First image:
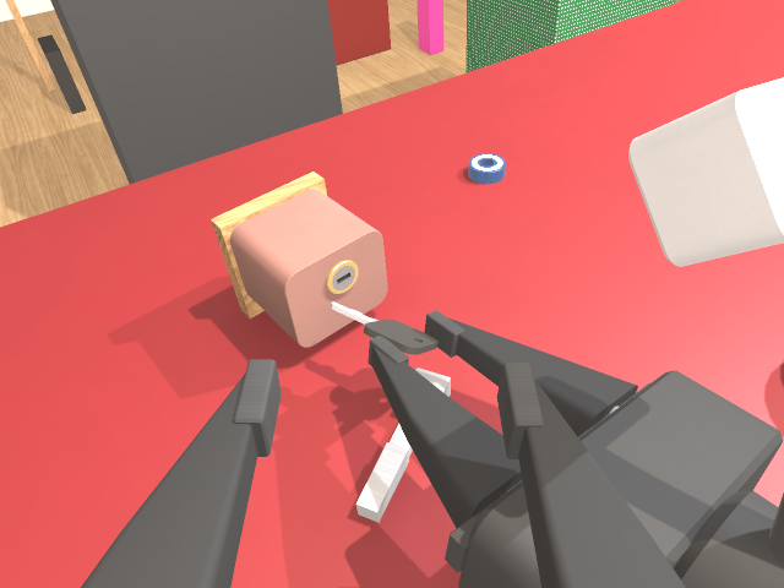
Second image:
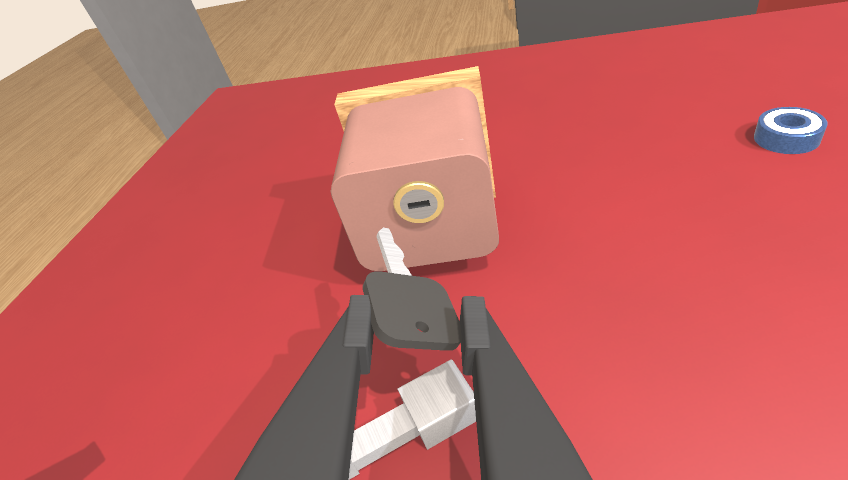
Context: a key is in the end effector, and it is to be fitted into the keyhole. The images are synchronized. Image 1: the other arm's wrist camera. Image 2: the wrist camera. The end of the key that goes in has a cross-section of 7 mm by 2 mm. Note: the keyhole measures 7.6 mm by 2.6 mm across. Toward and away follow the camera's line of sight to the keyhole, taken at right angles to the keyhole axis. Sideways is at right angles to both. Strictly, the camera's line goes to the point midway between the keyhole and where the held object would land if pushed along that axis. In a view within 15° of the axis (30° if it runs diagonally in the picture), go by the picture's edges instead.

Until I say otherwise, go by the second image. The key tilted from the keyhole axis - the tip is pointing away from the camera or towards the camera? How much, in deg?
3° away
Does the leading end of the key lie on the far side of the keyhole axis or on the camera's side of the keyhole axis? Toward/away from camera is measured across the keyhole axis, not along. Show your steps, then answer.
The second image: tip at (385, 230), keyhole at (418, 204)
The first image: tip at (331, 303), keyhole at (343, 278)
Let g be the gap along the axis, d the offset away from the second image's camera, and s the offset to the right in the second image
s ≈ -11.1 mm
In the second image it looks 8.8 mm out along the axis: 0.61 g + 0.79 d + 0.04 s = 8.8
In the first image it looks 12.4 mm across the axis (down is positive): 0.72 d - 0.7 s = 12.4
Solving: g = 6.8 mm, d = 6.4 mm
Answer: far side
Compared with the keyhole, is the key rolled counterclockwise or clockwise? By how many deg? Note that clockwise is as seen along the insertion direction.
35° clockwise
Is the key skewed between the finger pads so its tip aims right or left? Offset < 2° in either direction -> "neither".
left
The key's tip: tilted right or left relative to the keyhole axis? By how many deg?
15° left
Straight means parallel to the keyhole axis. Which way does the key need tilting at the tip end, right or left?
Right
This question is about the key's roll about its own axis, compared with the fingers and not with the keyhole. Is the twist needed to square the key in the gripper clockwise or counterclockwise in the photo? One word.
counterclockwise
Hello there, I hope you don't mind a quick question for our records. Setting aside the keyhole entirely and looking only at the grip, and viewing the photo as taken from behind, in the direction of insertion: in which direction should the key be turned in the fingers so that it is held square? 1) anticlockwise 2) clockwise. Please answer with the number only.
1
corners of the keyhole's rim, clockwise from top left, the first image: (336, 279), (350, 272), (350, 276), (337, 284)
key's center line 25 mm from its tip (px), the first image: (377, 324)
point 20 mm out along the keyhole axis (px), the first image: (370, 299)
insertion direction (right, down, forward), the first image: [-0.65, -0.49, 0.59]
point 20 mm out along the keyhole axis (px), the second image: (418, 243)
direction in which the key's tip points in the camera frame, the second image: [-0.27, -0.62, 0.74]
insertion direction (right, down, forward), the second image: [0.00, -0.67, 0.74]
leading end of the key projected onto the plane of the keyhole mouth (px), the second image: (386, 217)
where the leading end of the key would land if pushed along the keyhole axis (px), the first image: (322, 296)
